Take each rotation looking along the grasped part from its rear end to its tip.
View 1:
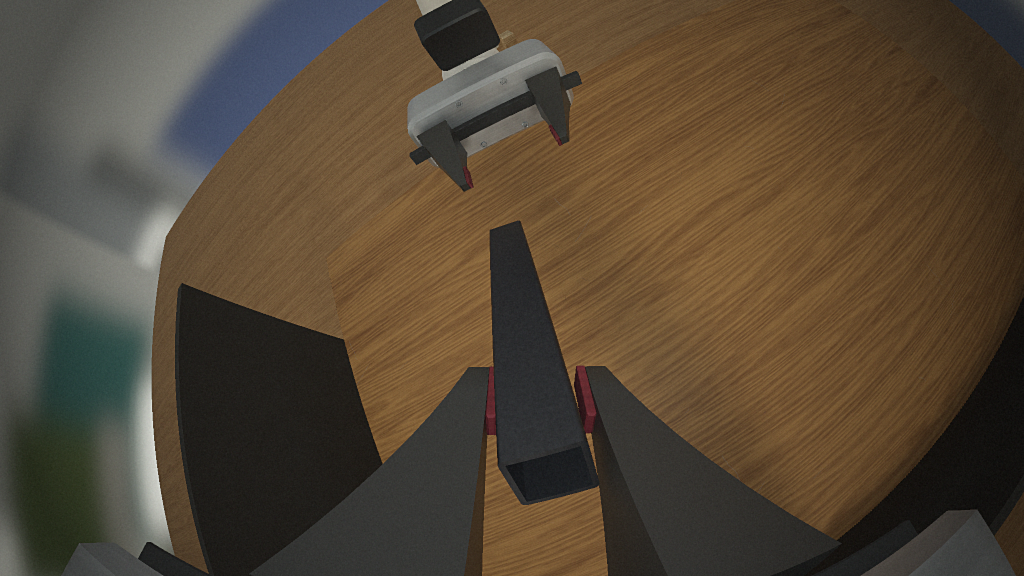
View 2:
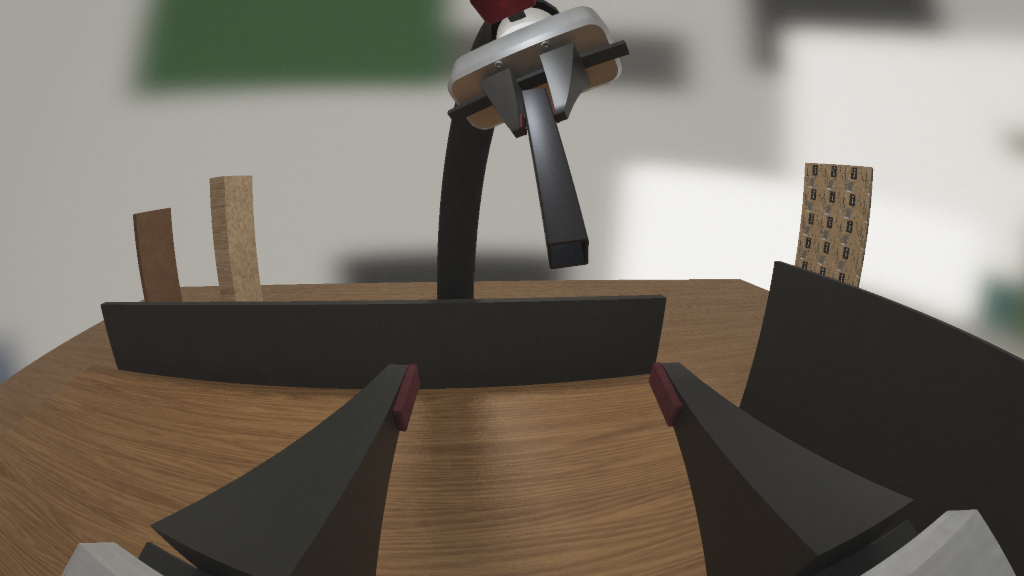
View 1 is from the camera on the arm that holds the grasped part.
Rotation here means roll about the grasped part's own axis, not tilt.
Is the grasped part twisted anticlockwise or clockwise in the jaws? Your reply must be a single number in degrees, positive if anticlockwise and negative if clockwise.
18
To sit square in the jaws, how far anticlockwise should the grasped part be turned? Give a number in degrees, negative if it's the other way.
-18
